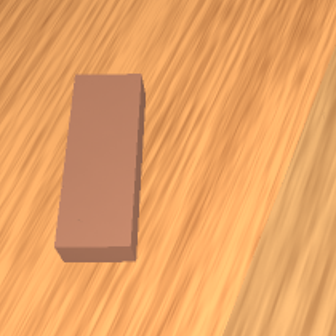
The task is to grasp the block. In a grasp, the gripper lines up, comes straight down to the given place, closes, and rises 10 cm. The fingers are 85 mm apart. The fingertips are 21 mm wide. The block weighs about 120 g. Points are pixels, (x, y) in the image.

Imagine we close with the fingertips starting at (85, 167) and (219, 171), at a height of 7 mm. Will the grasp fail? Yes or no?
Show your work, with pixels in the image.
Way in: a finger hits the block at (80, 138).
Answer: Yes
